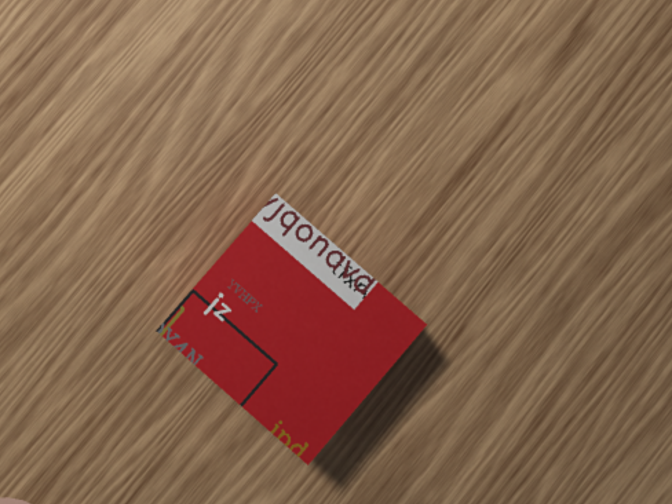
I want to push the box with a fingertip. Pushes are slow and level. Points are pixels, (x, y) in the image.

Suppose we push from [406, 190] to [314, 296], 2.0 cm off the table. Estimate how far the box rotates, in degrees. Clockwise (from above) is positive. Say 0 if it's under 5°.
0
